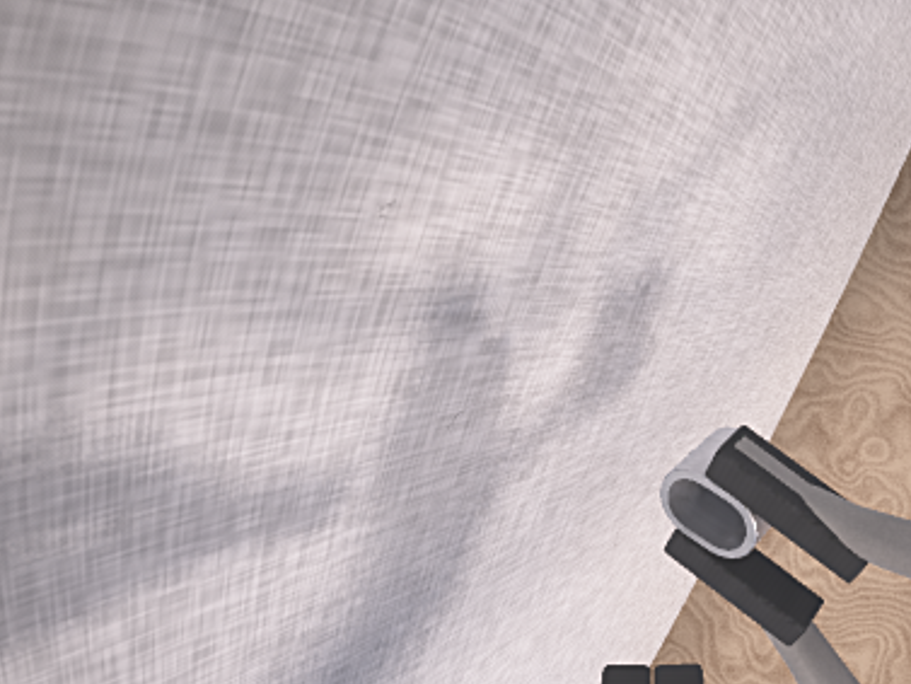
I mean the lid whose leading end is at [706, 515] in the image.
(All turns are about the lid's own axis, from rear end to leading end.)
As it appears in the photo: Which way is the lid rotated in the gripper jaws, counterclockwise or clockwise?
counterclockwise

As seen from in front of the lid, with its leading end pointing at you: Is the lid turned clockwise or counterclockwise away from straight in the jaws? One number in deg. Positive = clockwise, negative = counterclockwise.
-7

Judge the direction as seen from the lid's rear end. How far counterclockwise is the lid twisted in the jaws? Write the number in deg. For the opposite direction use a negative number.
-7
